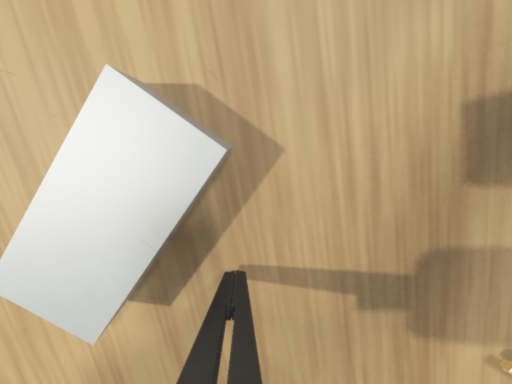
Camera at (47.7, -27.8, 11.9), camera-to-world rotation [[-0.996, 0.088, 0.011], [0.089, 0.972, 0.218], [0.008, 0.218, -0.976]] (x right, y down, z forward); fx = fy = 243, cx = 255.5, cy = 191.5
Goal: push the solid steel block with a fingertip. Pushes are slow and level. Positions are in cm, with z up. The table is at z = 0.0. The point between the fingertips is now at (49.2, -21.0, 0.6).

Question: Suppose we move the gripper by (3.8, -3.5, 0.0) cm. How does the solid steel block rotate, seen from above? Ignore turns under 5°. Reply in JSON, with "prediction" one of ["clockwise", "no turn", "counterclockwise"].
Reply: {"prediction": "no turn"}
